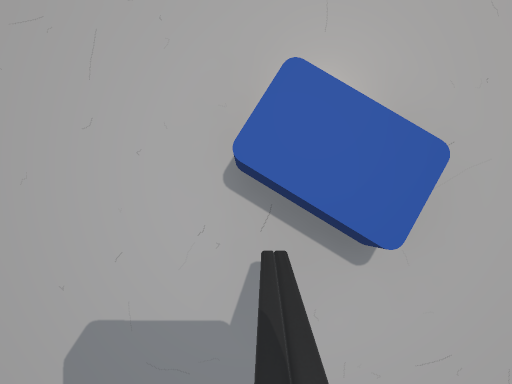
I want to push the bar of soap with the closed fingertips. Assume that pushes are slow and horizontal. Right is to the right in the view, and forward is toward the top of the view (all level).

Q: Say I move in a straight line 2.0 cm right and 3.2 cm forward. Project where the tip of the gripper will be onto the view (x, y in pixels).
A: [320, 180]

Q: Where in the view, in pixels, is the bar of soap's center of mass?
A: [333, 156]

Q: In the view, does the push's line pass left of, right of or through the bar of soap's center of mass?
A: Through it

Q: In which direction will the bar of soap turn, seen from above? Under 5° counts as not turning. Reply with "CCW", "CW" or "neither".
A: neither

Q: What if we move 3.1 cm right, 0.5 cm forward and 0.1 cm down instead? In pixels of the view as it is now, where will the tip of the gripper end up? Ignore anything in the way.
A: [346, 244]

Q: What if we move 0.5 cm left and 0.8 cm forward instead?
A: [261, 237]

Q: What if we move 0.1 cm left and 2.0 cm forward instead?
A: [270, 207]
